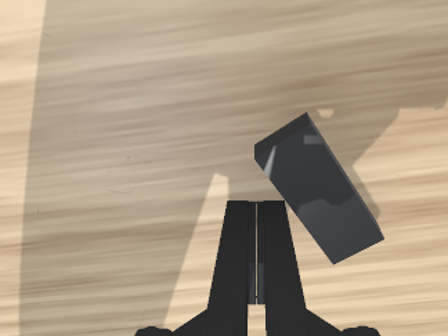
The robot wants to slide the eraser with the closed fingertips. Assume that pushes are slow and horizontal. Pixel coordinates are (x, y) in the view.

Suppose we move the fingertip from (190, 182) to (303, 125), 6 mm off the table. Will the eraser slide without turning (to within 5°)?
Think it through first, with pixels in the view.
In the view, it goes mostly right.
The center of mass is at (320, 192).
The push's line passes above the center of mass.
Pushing right, above the center of mass, turns it clockwise.
Answer: No
